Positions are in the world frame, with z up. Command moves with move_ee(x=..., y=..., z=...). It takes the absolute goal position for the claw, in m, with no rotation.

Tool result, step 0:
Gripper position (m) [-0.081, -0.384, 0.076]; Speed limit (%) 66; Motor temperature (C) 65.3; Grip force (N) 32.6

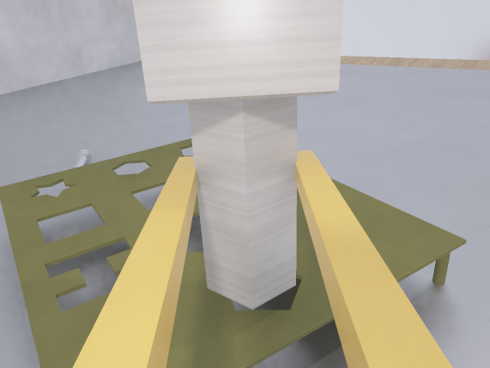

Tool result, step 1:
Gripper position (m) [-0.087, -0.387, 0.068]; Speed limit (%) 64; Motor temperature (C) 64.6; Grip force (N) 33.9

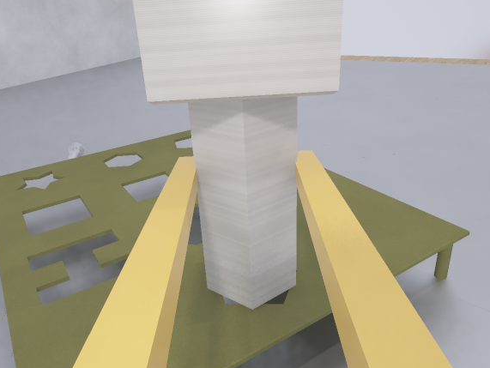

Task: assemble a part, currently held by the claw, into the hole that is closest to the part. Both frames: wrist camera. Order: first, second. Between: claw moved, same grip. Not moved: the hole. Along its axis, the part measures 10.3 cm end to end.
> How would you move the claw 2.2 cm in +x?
move_ee(x=-0.065, y=-0.387, z=0.068)

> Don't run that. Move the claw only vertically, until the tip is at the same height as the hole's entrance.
move_ee(x=-0.087, y=-0.387, z=0.068)

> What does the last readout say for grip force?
33.9 N

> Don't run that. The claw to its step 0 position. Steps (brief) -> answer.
Now at [-0.087, -0.387, 0.068]
Move by [0.006, 0.003, 0.008]
x: -0.087 + 0.006 = -0.081
y: -0.387 + 0.003 = -0.384
z: 0.068 + 0.008 = 0.076
=> move_ee(x=-0.081, y=-0.384, z=0.076)
